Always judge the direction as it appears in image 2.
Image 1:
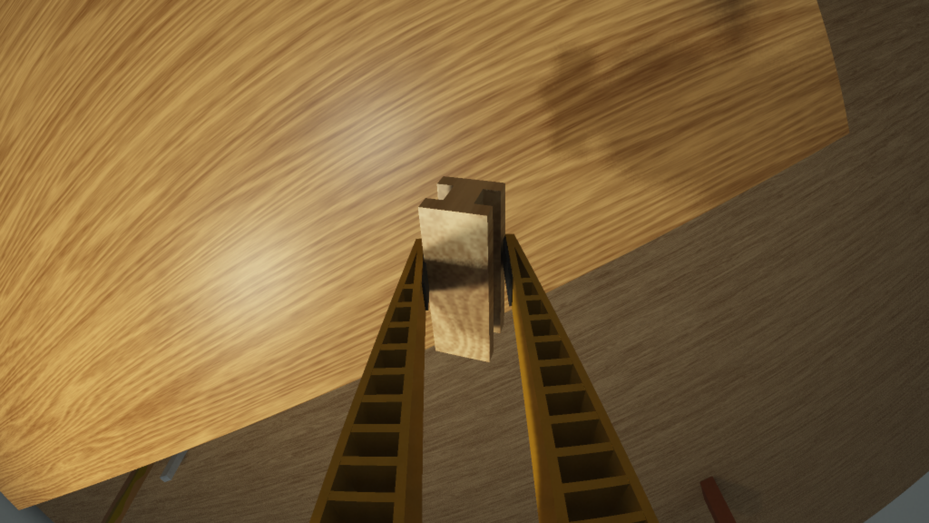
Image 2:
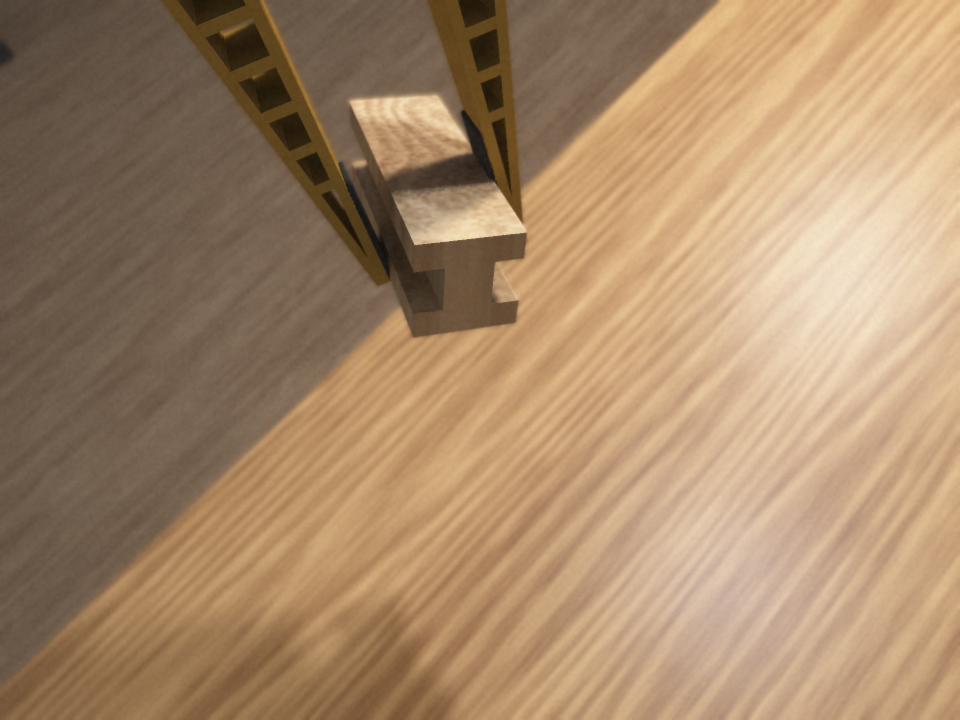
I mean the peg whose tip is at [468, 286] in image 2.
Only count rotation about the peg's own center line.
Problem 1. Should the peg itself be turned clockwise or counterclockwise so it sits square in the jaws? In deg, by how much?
19.8° counterclockwise

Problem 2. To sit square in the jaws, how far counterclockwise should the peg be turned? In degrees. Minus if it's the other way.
19.8

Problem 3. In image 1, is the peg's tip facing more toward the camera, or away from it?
Toward
